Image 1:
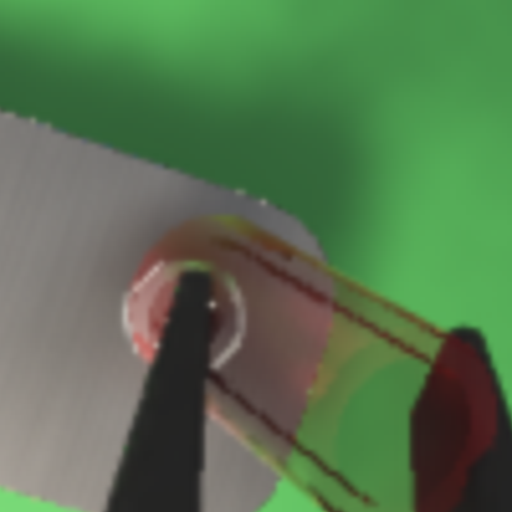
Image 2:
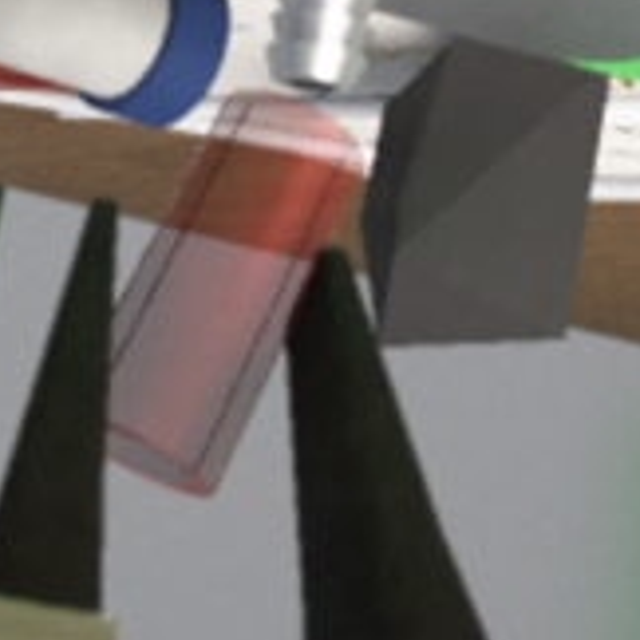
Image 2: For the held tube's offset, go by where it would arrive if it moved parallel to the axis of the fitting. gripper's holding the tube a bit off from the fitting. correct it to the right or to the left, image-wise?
to the right
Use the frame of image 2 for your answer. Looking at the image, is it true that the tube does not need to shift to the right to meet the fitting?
No
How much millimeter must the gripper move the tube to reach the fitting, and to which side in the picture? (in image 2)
1.1 mm to the right
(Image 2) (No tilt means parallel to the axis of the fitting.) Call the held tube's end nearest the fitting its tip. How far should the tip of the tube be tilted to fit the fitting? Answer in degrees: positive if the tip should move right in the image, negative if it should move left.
-15°
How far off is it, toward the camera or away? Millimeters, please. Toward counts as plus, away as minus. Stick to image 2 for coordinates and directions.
-2.4 mm
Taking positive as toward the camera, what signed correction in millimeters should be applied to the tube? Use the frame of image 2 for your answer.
+2.4 mm
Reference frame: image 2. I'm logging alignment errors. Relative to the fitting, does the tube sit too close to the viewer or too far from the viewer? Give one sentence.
It sits too far from the viewer.
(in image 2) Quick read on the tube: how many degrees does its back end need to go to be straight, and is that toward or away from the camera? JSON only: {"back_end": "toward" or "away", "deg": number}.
{"back_end": "away", "deg": 15}
